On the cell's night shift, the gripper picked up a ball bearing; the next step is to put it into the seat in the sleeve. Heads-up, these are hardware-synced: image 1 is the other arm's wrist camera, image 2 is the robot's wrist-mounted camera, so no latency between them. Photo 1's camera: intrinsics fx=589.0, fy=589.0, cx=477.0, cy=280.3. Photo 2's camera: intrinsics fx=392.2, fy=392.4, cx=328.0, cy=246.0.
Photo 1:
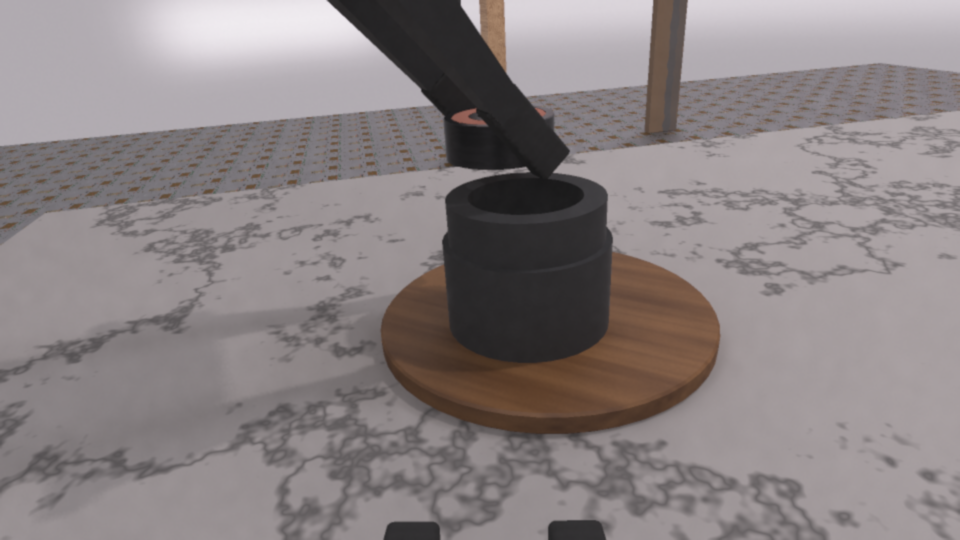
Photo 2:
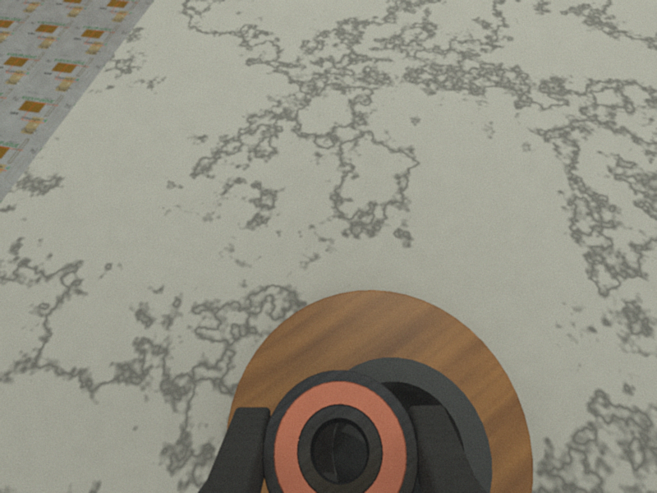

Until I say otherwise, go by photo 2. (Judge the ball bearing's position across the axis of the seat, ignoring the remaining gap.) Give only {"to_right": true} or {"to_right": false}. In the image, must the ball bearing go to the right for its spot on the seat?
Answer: {"to_right": true}
